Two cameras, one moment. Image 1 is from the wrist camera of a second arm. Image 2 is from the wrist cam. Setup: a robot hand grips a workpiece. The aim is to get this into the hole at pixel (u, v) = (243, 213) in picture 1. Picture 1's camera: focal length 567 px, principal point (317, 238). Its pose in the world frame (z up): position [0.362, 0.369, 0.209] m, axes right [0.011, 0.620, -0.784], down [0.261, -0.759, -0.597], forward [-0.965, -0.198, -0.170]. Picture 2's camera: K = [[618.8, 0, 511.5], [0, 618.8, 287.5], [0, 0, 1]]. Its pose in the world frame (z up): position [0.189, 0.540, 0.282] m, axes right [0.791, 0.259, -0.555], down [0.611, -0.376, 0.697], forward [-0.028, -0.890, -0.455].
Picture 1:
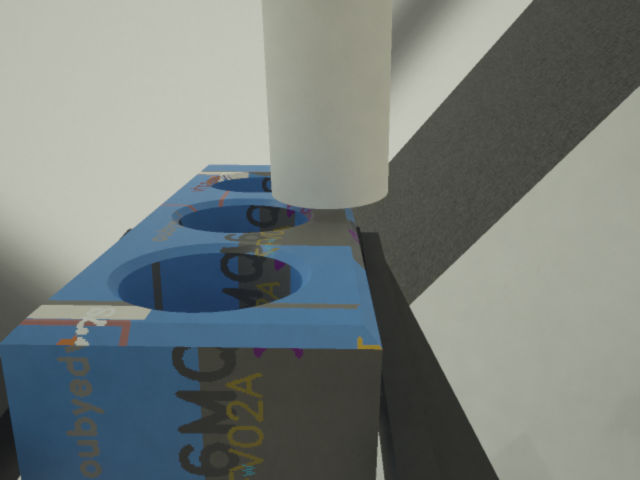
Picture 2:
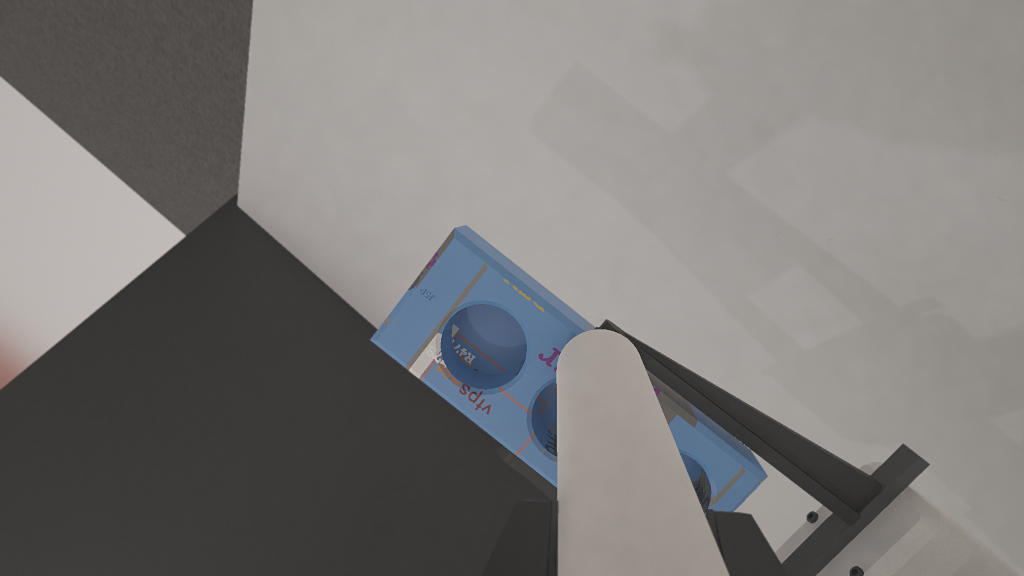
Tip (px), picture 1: (329, 190)
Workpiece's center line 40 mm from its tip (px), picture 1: (327, 17)
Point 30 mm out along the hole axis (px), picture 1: (240, 83)
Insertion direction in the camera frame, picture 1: [-0.01, 0.96, 0.29]
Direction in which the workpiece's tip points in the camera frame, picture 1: [0.02, 0.93, 0.37]
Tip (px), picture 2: (599, 370)
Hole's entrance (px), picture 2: (574, 421)
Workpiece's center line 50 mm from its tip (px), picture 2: (612, 438)
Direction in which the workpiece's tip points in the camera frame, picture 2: [0.07, -0.22, 0.97]
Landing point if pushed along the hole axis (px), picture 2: (599, 366)
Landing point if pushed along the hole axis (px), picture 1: (329, 208)
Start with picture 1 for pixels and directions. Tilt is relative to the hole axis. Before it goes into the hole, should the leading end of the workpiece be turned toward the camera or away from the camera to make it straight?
toward
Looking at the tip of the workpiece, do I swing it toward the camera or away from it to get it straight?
Toward
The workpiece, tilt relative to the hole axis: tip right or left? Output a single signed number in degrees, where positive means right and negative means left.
2
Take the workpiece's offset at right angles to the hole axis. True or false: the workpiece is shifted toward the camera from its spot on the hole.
False
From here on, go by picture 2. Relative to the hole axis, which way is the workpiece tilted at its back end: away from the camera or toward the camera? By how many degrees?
Away, 5 degrees
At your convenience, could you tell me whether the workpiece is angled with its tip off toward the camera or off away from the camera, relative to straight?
Toward
